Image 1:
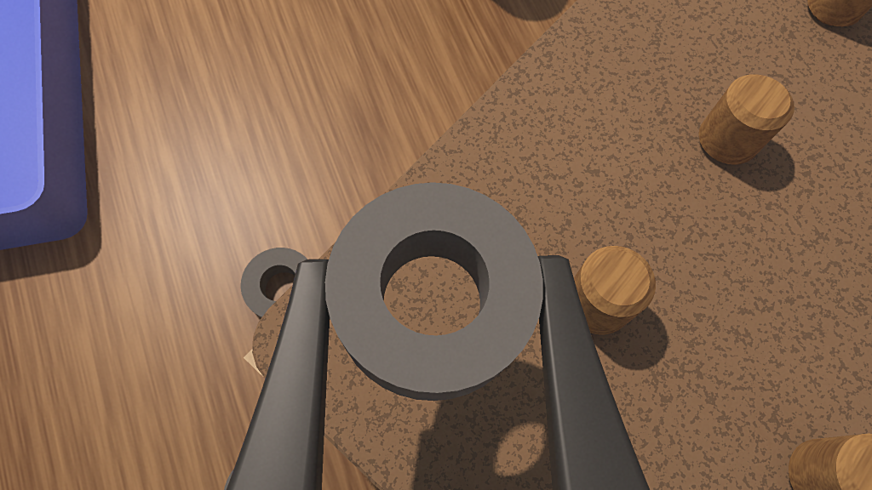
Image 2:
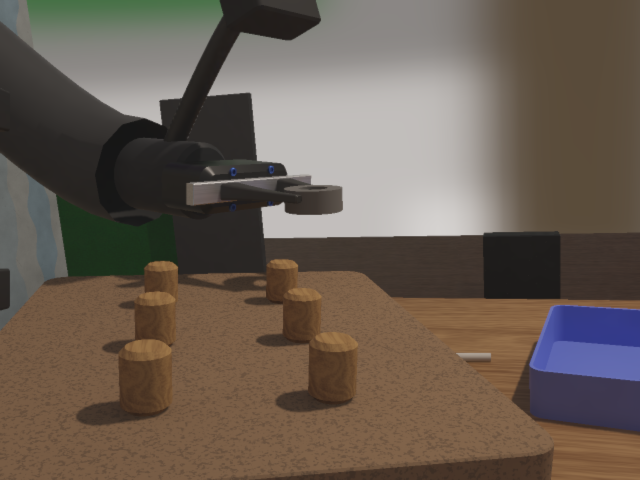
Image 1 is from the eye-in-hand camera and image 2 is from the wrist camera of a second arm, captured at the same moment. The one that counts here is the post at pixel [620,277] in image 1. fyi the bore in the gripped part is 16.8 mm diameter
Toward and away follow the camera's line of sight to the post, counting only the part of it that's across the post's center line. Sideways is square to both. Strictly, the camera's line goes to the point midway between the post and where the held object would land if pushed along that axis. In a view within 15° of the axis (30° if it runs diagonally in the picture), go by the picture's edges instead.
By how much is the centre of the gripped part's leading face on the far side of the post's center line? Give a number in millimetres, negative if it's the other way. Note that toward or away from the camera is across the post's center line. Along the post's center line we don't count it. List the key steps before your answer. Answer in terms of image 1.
Image 1: leading end at (431, 302), post at (620, 277)
Image 2: leading end at (313, 210), post at (282, 261)
Let g be the gap along the axis, d the offset away from image 1's camera, and s the offset to the right in image 1
s ≈ -29.6 mm
In image 1 it looks -24.2 mm out along the axis: 0.42 g + 0.88 d + 0.24 s = -24.2
In image 2 it looks 29.5 mm out along the axis: 0.98 g - 0.2 d - 0.07 s = 29.5
Solving: g = 21.9 mm, d = -29.9 mm
Answer: -29.9
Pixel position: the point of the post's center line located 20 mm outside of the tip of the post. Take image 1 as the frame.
(651, 243)
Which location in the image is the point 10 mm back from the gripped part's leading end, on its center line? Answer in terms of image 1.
(434, 286)
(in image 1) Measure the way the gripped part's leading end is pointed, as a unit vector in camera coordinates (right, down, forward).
[-0.04, 0.34, 0.94]
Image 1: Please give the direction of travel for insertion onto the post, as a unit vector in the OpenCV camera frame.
[0.00, 0.36, 0.93]
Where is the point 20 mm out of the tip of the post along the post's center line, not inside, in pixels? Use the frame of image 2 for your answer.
(282, 223)
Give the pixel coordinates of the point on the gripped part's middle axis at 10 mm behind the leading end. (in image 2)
(313, 193)
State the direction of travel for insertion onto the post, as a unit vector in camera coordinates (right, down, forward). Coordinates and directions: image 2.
[-0.03, 0.98, 0.17]
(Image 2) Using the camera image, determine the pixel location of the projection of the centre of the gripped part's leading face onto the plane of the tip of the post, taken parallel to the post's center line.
(312, 248)
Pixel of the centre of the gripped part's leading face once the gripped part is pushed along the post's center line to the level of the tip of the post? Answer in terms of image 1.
(432, 330)
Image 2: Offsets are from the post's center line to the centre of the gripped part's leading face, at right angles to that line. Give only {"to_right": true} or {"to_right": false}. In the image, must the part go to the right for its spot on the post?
{"to_right": false}
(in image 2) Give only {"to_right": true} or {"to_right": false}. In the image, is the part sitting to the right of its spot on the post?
{"to_right": true}
